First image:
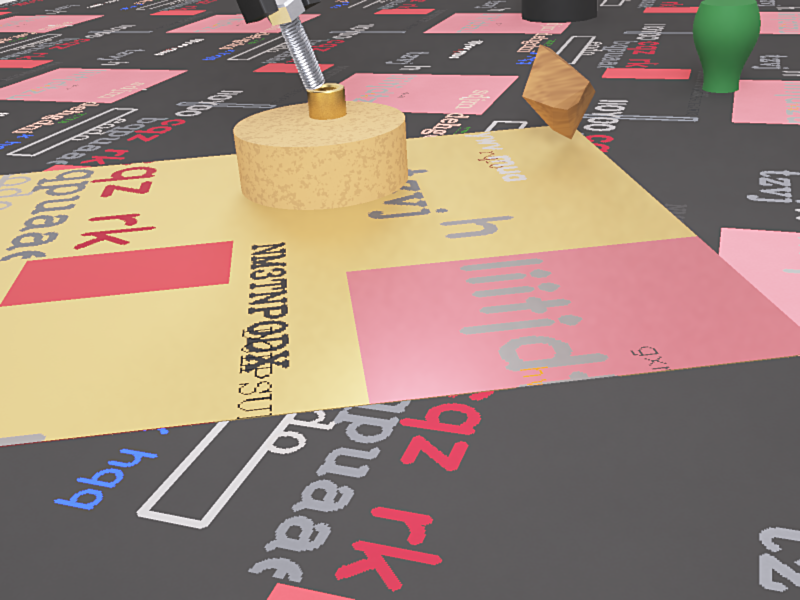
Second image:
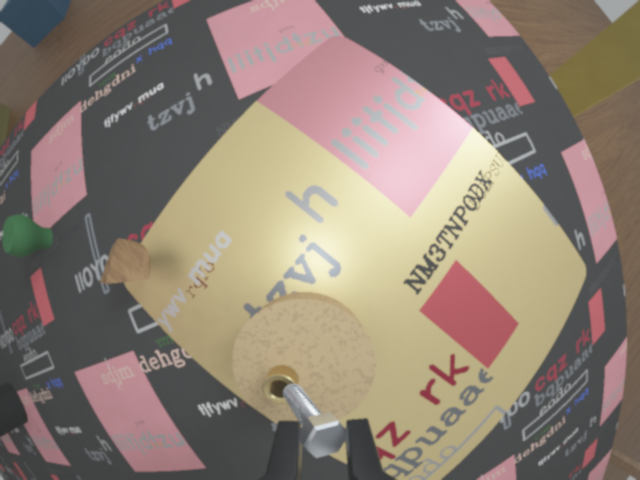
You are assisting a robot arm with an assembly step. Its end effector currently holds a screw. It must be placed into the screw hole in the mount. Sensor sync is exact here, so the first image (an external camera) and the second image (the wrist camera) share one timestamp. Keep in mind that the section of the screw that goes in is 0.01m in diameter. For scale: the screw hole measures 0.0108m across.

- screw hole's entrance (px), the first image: [325, 87]
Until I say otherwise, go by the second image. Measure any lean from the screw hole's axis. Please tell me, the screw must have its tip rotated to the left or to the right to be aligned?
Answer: To the right.
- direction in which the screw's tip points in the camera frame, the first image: [0.30, 0.70, 0.65]
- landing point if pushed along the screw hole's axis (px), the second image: [292, 389]
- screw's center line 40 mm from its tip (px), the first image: [282, 5]
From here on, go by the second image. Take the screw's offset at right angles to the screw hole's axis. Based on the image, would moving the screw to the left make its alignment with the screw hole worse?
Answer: No
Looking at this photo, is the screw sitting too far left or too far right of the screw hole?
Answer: It's sitting too far right.
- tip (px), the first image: [315, 84]
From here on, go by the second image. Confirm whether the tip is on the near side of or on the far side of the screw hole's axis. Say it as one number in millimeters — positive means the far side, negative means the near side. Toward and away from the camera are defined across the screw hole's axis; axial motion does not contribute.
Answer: -2
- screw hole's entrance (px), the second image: [279, 390]
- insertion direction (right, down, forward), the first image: [0.06, 0.90, 0.43]
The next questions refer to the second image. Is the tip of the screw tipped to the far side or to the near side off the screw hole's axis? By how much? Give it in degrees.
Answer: far side, 6.4 degrees
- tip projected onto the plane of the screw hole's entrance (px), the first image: [315, 90]
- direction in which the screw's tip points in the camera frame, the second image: [-0.37, 0.07, 0.92]
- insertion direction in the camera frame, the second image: [0.00, 0.06, 1.00]
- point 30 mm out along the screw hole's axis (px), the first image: [319, 21]
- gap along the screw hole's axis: 3 mm
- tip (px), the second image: [292, 391]
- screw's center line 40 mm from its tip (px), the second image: [324, 436]
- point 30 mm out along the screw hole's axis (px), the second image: [269, 422]
